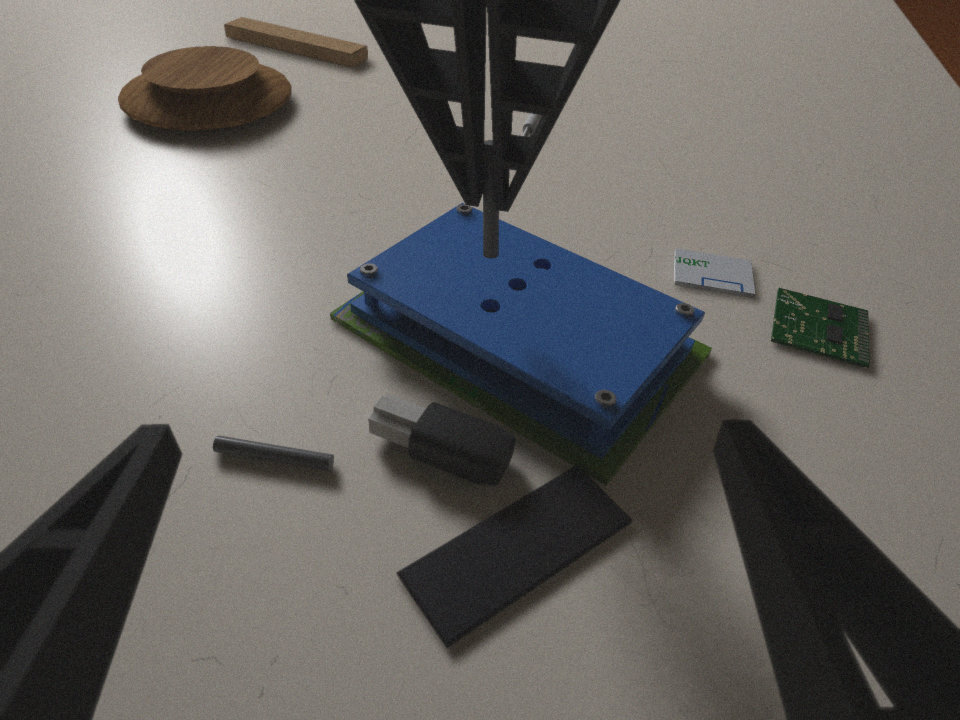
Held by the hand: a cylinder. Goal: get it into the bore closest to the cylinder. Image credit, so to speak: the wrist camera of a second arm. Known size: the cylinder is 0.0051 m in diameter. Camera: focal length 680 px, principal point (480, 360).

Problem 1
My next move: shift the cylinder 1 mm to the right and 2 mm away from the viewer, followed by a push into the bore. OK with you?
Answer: Not yet. That move goes the wrong way. Swing the cylinder's top 3.6° to the right and 10.2° toward the viewer, pivoting on its leading end. Shift the cylinder 1 mm to the right and 2 mm toward the viewer. Then slide it straight in.
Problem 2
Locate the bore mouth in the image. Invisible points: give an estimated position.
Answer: (490, 305)
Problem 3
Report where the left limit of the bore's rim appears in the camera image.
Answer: (481, 305)
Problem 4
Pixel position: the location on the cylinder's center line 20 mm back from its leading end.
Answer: (491, 194)
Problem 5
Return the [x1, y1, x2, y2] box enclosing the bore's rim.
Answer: [481, 299, 500, 311]
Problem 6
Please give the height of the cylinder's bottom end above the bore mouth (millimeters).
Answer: 19
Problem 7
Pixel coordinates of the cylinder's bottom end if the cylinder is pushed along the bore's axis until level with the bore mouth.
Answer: (487, 302)
